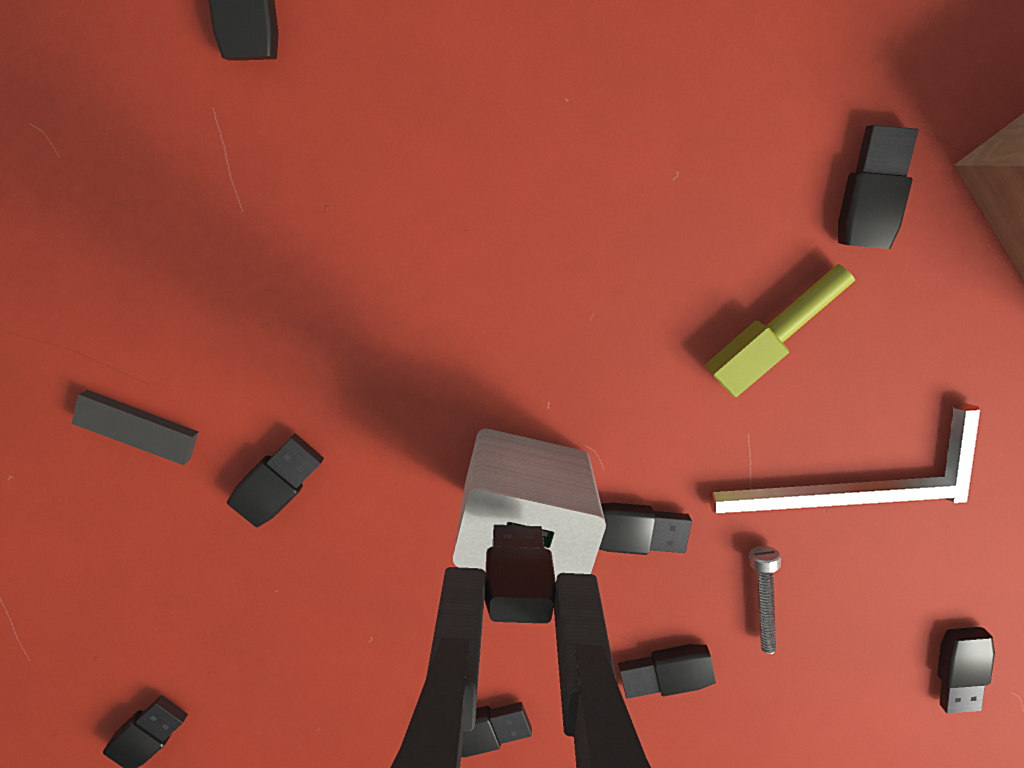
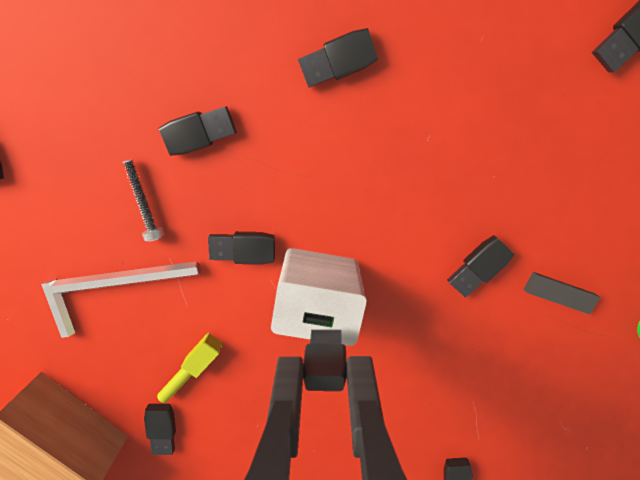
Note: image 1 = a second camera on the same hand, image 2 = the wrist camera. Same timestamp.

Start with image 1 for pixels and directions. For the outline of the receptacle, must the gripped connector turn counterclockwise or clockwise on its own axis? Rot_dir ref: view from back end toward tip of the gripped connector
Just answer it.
clockwise

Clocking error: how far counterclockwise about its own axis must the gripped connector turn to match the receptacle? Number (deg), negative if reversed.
-11

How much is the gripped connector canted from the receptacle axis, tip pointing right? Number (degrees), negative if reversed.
-1

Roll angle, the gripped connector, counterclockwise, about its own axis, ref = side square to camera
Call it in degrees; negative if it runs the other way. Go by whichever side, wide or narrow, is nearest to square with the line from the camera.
-6

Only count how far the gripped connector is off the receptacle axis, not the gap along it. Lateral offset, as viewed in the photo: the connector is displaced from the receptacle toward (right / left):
Left

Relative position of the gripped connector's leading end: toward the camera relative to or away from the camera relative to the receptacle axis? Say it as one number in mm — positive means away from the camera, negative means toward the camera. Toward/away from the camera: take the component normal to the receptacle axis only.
-3.7

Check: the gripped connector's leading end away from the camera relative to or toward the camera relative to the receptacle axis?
toward
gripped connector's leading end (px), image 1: (517, 532)
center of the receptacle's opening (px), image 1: (528, 534)
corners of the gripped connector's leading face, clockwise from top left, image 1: (493, 523), (542, 525), (540, 541), (492, 539)
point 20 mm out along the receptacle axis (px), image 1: (530, 580)
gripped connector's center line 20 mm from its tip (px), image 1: (519, 579)
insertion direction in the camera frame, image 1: [0.01, -0.31, 0.95]
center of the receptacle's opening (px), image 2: (318, 319)
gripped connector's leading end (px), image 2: (326, 334)
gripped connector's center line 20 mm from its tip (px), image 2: (325, 363)
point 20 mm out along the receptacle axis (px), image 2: (317, 346)
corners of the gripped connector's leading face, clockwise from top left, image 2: (311, 329), (341, 329), (341, 339), (311, 338)
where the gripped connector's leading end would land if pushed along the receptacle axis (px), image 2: (326, 327)
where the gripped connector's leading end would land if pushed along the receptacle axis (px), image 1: (517, 522)

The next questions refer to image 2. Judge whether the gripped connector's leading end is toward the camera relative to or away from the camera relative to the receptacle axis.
away

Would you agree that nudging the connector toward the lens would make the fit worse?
No
